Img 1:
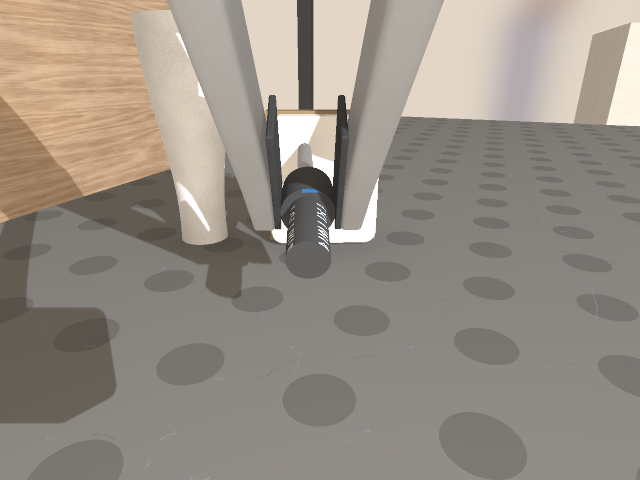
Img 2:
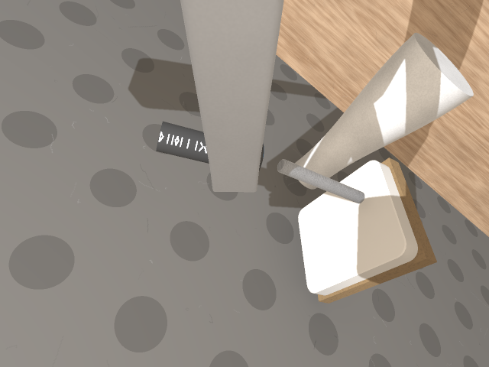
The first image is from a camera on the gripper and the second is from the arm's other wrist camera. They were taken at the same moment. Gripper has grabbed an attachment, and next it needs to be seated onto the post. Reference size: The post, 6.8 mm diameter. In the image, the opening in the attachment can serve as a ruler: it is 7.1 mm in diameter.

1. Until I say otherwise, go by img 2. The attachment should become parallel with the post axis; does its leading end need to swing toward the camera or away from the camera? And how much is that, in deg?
away, 8°

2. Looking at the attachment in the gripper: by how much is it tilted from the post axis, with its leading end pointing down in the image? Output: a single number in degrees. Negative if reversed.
-8

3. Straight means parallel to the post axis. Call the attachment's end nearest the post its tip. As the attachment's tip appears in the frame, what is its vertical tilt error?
Tip tilted up

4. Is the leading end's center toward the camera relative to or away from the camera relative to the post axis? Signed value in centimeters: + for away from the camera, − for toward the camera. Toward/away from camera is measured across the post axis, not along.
+0.1

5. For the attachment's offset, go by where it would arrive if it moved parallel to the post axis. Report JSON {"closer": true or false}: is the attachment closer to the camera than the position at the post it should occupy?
{"closer": false}
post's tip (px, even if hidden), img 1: (305, 175)
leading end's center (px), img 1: (307, 189)
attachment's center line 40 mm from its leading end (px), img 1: (308, 250)
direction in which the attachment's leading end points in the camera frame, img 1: [-0.03, -0.55, 0.84]
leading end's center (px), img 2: (256, 160)
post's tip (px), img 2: (280, 165)
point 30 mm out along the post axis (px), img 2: (225, 142)
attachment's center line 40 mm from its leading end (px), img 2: (170, 139)
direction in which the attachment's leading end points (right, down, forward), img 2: [0.93, 0.21, 0.29]
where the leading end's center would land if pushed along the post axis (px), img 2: (277, 168)
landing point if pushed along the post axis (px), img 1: (307, 180)

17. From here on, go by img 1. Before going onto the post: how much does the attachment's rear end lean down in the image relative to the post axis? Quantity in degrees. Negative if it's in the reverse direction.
+11

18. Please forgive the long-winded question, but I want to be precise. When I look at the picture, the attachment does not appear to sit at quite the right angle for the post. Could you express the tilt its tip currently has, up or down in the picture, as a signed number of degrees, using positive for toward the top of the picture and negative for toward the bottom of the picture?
+11°
